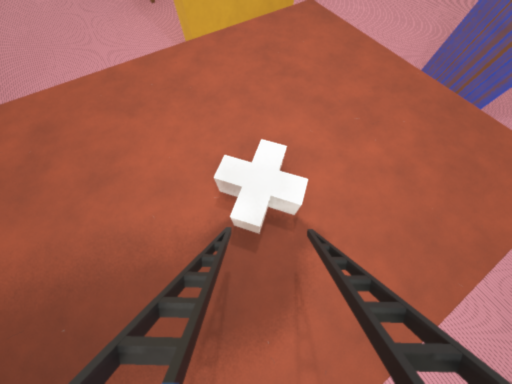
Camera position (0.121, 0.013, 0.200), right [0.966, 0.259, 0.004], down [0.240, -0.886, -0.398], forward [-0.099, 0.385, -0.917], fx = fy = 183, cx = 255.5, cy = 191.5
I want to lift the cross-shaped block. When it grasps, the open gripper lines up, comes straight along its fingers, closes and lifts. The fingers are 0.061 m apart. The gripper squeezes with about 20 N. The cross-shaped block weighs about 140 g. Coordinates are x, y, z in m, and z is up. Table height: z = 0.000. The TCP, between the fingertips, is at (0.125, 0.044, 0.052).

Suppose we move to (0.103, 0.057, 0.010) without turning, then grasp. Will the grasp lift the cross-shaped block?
Yes
